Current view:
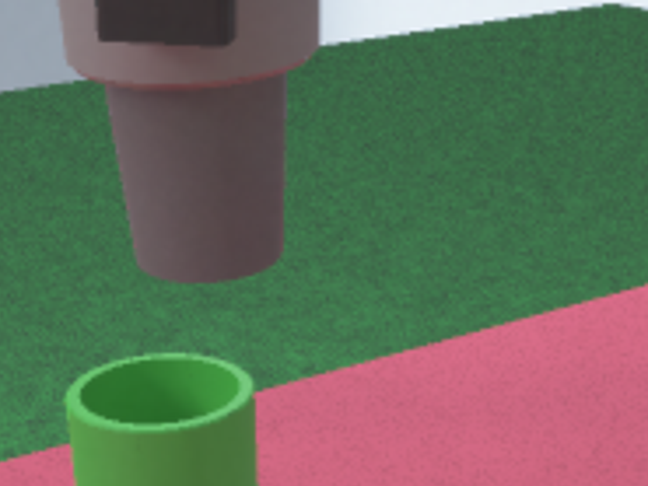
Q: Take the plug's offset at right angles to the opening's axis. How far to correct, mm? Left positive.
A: 9.0 mm
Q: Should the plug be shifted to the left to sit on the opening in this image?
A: Yes
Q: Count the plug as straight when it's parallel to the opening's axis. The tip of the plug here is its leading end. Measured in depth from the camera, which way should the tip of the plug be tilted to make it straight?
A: Toward the camera
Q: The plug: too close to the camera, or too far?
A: Too close
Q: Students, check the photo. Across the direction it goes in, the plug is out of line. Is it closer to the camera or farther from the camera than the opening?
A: Closer
